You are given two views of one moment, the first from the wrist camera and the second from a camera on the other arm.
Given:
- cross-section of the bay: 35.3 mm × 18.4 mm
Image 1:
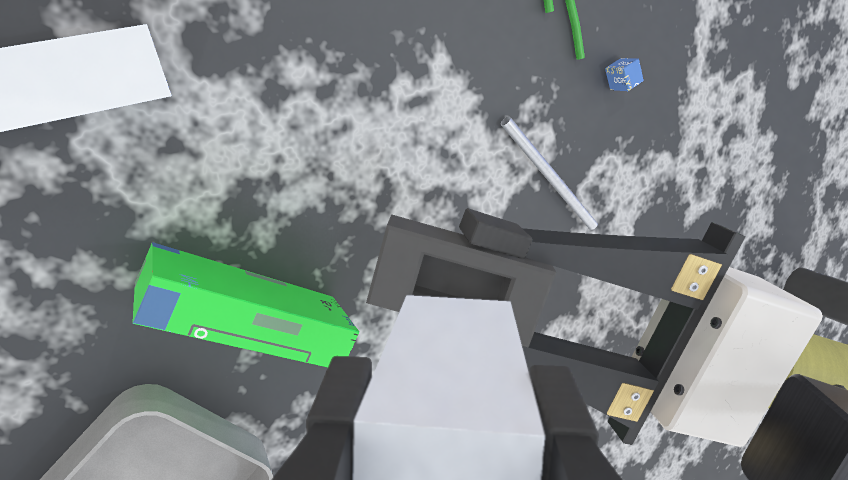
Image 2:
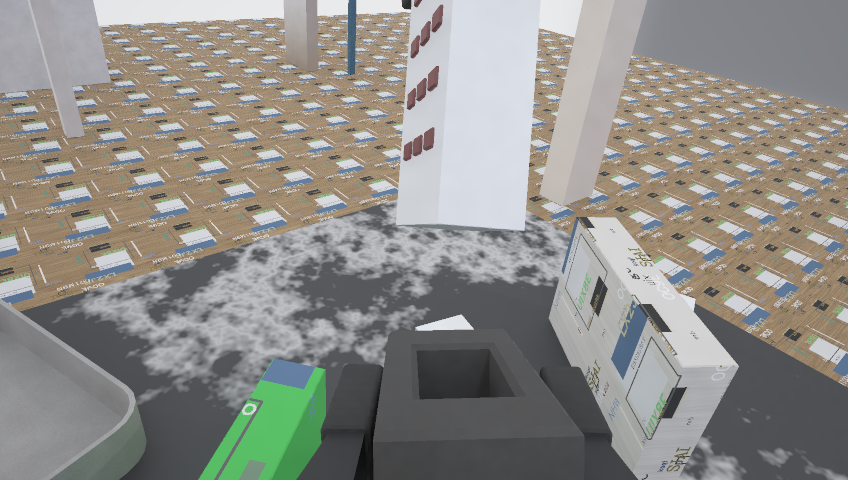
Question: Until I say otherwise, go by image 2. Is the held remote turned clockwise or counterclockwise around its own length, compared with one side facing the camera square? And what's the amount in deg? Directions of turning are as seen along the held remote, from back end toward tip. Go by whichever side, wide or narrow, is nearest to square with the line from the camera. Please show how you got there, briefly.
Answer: Across its tip, its midline runs from [413, 224] to [489, 230]
Square to the camera, that would run from [412, 225] to [492, 230]
So it's rolled about 19° counterclockwise
Answer: Counterclockwise, 19°

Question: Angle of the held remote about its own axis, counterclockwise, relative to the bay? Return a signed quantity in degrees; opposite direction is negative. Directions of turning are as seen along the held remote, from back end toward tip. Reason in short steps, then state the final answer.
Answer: Across its tip, its midline runs from [413, 224] to [489, 230]
Matched to the bay, that would run from [412, 225] to [492, 230]
So it's rolled about 14° counterclockwise
Answer: 14

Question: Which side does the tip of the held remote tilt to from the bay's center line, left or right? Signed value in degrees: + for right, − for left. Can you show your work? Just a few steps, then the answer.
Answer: Tip at [452, 227]
30 mm back along its center line: [462, 91]
If it were straight, that would be at [450, 88]
The difference has a component of 11.3 px right
At about 4.63 px/mm, that's 11.3 / 4.63 = 2.4 mm
Its back end leans asin(2.4 / 30) = 5° that way, so its tip points left
Answer: -5

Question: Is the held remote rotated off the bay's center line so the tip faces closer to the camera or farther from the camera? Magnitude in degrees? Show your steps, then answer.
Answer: Tip at [452, 227]
30 mm back along its center line: [462, 91]
If it were straight, that would be at [450, 88]
The difference has a component of 2.2 px farther from the camera
At about 0.93 px/mm, that's 2.2 / 0.93 = 2.4 mm
Its back end leans asin(2.4 / 30) = 5° that way, so its tip points closer to the camera
Answer: Closer, 5°

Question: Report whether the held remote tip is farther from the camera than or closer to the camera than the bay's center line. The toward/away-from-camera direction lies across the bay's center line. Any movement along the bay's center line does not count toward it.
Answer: Farther

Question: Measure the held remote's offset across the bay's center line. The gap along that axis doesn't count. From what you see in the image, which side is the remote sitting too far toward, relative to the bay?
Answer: The left

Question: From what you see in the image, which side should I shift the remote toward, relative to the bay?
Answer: The right
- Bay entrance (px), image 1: [461, 289]
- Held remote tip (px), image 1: [456, 323]
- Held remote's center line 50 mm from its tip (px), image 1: [451, 390]
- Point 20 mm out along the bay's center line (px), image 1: [462, 309]
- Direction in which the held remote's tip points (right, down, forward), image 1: [0.08, -0.18, 0.98]
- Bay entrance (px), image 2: [459, 366]
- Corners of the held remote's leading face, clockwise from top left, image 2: [395, 225], [437, 224], [524, 231], [463, 230]
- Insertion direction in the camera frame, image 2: [0.02, 1.00, 0.07]
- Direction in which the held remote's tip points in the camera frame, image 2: [-0.07, 1.00, 0.00]
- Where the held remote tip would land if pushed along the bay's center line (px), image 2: [454, 363]
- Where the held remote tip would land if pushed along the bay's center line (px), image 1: [455, 290]

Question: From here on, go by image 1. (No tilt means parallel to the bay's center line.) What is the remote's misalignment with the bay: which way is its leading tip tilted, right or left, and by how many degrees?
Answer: Right, 2 degrees

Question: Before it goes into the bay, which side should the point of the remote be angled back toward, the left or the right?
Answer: It should be angled back toward the left.
